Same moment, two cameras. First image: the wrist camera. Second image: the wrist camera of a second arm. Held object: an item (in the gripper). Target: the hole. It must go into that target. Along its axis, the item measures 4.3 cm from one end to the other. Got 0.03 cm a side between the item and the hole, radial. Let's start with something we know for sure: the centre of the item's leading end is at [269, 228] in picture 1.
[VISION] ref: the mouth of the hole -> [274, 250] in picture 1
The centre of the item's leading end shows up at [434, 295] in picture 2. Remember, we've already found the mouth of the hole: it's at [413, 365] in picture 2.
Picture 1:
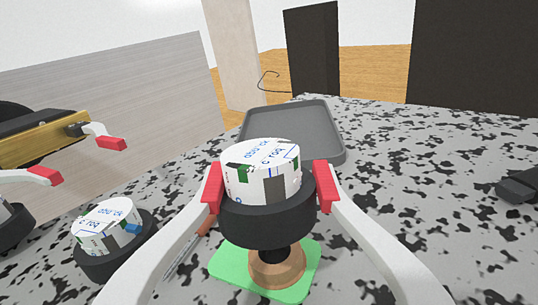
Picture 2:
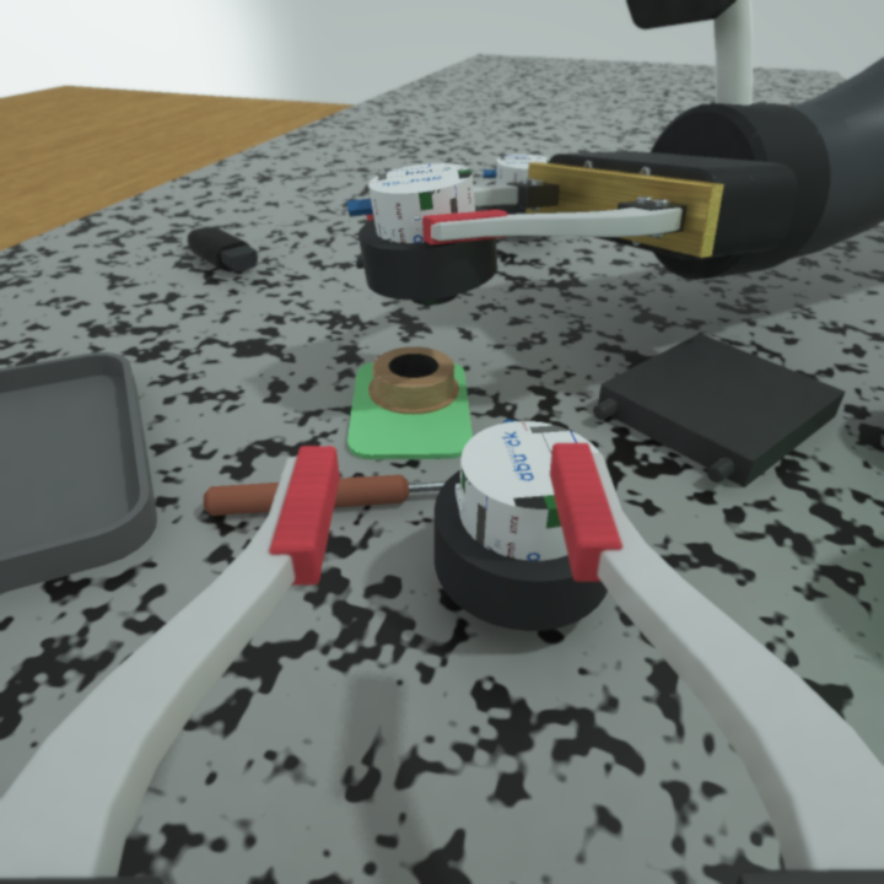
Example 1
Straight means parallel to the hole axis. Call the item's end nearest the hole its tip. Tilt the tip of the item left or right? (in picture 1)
Right
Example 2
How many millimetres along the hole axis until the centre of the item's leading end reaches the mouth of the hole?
27 mm
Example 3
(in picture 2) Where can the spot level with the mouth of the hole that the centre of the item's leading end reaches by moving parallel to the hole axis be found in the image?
[434, 358]
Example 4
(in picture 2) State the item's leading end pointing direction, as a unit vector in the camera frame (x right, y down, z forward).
[0.11, 0.82, 0.57]
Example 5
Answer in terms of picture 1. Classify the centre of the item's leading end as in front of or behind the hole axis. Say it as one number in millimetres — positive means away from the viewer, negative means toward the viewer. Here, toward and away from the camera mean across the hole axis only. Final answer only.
-10
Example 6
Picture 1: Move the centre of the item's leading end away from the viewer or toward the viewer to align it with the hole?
away
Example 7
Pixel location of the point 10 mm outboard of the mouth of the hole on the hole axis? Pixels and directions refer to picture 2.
[413, 342]
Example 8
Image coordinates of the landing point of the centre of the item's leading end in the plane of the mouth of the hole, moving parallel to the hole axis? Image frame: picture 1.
[276, 263]
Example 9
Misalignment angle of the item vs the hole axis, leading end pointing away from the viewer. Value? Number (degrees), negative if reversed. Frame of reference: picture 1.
-5
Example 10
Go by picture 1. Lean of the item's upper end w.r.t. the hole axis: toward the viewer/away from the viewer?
away
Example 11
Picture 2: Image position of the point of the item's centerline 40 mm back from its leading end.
[421, 185]
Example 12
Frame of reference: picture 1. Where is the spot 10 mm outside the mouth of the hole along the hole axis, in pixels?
[271, 238]
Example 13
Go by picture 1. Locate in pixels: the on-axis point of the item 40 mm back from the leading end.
[260, 157]
